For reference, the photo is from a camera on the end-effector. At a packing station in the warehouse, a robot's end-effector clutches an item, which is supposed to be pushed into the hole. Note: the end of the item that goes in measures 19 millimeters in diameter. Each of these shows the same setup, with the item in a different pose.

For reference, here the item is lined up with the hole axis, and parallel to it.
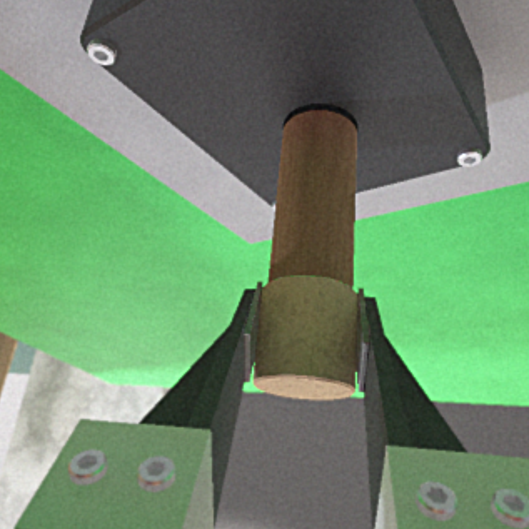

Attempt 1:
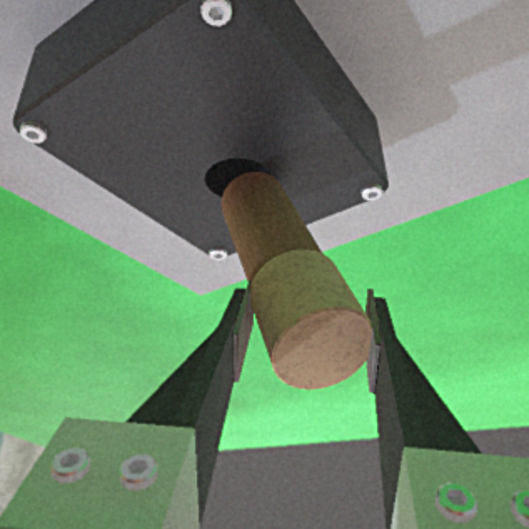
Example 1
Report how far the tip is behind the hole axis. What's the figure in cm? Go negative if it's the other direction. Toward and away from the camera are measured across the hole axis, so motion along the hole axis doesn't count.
0.41
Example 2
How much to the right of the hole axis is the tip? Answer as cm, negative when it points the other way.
0.41
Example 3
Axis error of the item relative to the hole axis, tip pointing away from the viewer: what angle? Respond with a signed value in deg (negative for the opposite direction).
26
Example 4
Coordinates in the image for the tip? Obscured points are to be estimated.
(252, 199)
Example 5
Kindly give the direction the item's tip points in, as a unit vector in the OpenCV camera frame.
[-0.25, -0.52, 0.82]

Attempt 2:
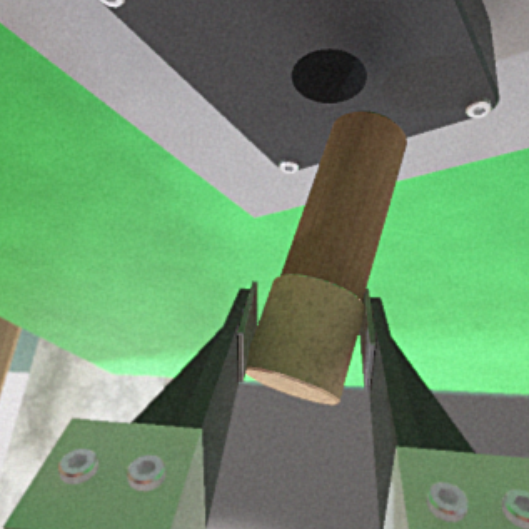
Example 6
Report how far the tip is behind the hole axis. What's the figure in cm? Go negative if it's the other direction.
0.46
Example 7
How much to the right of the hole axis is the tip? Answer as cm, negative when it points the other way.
1.11
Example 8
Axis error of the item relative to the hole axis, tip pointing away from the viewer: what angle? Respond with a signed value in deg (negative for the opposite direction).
-2
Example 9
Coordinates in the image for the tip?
(371, 130)
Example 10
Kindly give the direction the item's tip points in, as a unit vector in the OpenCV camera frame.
[0.32, -0.88, 0.36]

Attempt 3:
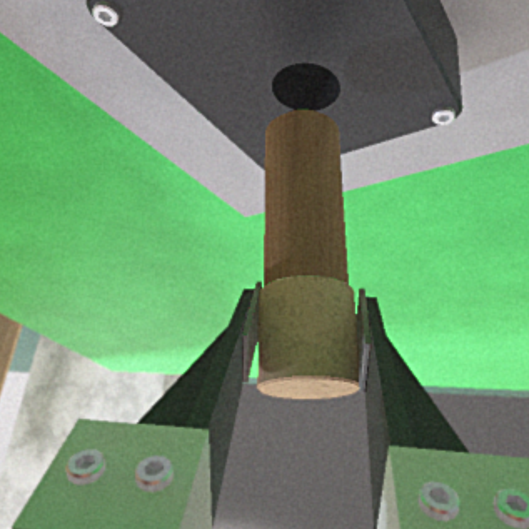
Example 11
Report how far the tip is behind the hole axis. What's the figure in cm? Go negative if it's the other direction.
-0.49
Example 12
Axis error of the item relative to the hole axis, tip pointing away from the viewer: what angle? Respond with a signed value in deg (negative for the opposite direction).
0
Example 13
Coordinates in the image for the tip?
(301, 128)
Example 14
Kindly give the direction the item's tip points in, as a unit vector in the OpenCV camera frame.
[0.00, -0.90, 0.44]

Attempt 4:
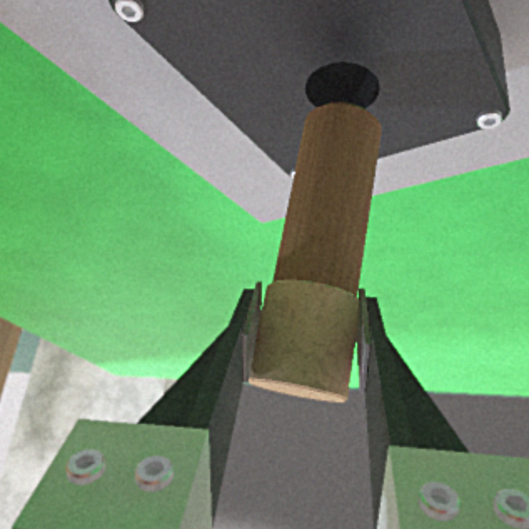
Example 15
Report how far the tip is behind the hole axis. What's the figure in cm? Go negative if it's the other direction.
-0.18
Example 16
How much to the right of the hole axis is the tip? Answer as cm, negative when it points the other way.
0.08
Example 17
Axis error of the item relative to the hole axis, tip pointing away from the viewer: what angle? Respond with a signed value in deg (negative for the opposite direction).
-6
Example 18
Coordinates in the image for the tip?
(344, 120)
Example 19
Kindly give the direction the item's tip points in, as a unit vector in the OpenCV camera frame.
[0.19, -0.92, 0.33]
